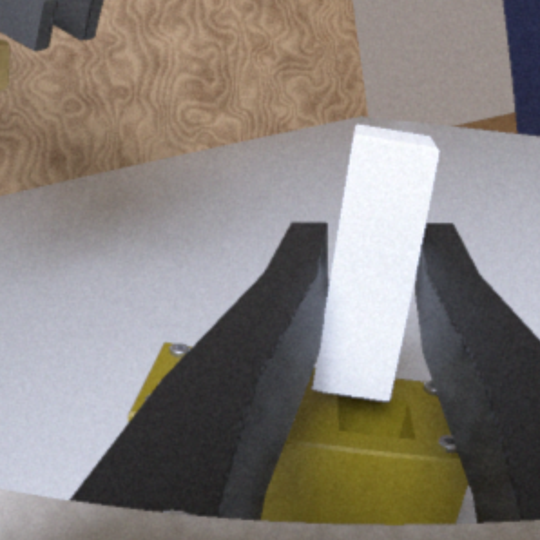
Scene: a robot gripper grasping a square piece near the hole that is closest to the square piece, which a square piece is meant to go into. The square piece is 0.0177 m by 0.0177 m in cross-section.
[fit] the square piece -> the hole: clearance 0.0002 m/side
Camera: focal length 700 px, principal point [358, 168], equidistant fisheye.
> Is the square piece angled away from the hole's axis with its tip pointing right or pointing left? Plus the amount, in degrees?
1° right

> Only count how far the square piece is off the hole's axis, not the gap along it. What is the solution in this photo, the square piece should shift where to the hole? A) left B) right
B

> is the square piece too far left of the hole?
yes
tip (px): [351, 379]
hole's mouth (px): [375, 415]
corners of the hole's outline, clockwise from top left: [337, 392], [408, 401], [415, 439], [338, 430]
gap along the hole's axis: 8.1 mm
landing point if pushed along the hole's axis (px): [345, 407]
